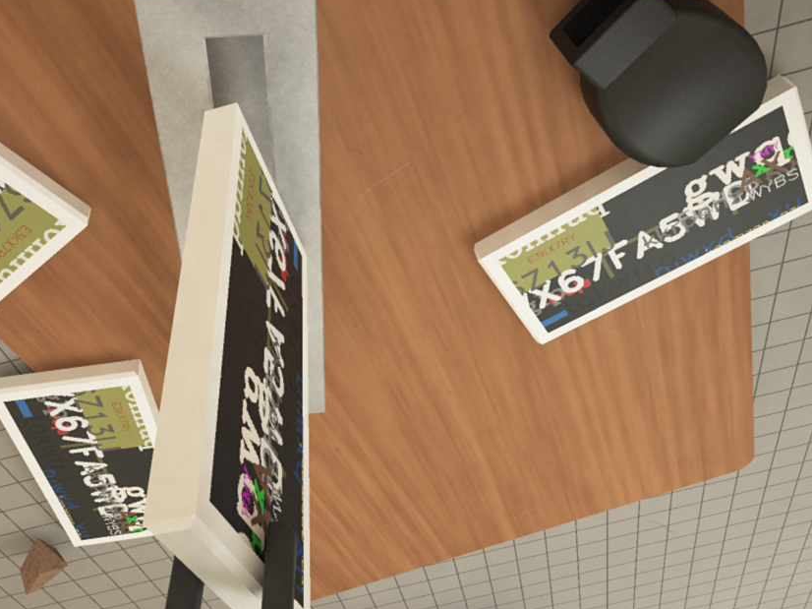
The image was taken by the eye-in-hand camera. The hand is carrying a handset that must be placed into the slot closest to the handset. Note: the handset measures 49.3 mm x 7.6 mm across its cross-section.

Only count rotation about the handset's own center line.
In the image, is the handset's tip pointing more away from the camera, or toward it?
Away
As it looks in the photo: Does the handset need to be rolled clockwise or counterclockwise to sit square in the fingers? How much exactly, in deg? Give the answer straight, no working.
16 deg clockwise
